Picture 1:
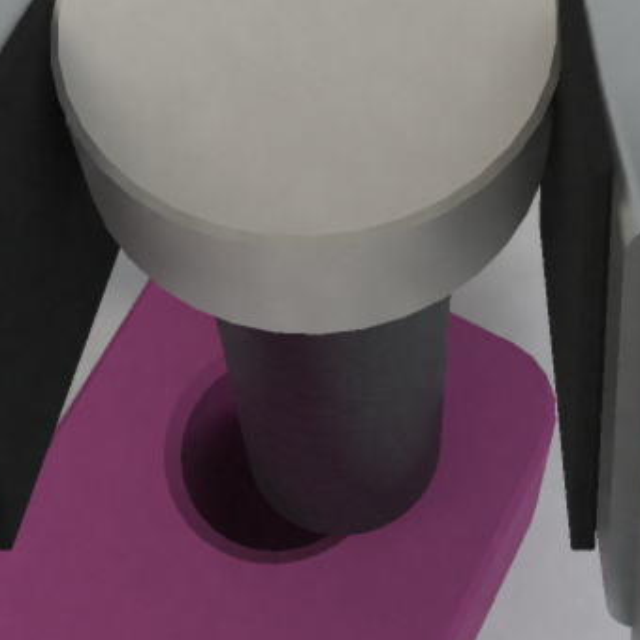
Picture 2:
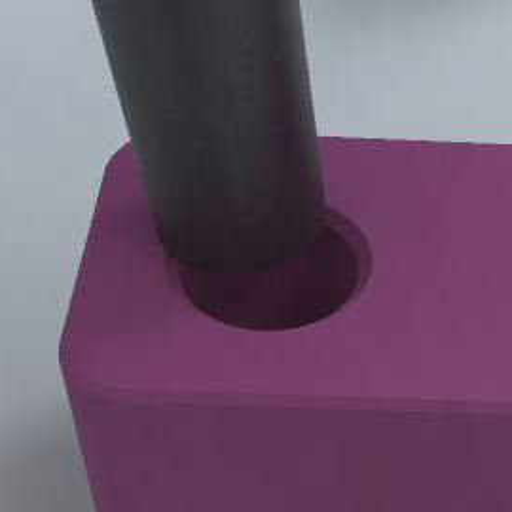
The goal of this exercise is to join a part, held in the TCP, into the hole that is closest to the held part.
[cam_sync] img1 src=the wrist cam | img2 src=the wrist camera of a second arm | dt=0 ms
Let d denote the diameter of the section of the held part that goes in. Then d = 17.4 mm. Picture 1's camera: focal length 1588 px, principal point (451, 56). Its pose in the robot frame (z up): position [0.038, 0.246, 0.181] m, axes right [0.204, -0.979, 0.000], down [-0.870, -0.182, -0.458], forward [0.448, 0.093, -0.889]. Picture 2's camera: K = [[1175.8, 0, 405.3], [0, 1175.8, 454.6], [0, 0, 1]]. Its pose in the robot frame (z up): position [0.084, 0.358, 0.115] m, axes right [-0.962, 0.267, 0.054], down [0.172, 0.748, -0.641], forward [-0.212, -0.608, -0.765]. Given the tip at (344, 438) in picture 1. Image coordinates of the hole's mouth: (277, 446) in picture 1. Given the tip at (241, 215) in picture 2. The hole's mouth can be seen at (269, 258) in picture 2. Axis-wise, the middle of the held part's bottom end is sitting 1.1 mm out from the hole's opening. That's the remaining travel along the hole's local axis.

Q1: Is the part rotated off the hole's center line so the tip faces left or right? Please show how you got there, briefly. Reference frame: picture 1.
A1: Tip at (344, 438)
50 mm back along its center line: (321, 166)
If it were straight, that would be at (296, 242)
The difference has a component of 22.0 px right
At about 15.97 px/mm, that's 22.0 / 15.97 = 1.4 mm
Its upper end leans asin(1.4 / 50) = 2° that way, so its tip points left
Answer: Left
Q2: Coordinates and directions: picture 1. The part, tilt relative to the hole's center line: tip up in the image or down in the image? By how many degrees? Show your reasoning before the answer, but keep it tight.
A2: Tip at (344, 438)
50 mm back along its center line: (321, 166)
If it were straight, that would be at (296, 242)
The difference has a component of 77.2 px up in the image
At about 14.89 px/mm, that's 77.2 / 14.89 = 5.2 mm
Its upper end leans asin(5.2 / 50) = 6° that way, so its tip points down in the image
Answer: Down, 6°
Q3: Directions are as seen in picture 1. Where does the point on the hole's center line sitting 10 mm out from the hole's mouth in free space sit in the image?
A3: (266, 418)
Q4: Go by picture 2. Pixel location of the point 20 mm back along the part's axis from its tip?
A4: (205, 37)
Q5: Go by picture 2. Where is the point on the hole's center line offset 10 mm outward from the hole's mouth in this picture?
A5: (265, 175)
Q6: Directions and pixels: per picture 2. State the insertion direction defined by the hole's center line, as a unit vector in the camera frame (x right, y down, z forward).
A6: [-0.05, 0.64, 0.77]
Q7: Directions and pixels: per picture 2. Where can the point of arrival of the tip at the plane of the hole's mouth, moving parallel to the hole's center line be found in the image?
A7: (241, 223)
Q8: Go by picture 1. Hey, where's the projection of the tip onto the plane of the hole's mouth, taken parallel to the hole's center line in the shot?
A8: (345, 441)
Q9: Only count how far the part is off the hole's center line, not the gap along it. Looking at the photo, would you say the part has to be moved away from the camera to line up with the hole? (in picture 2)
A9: No
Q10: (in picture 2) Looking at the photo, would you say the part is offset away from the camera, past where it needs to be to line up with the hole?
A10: Yes
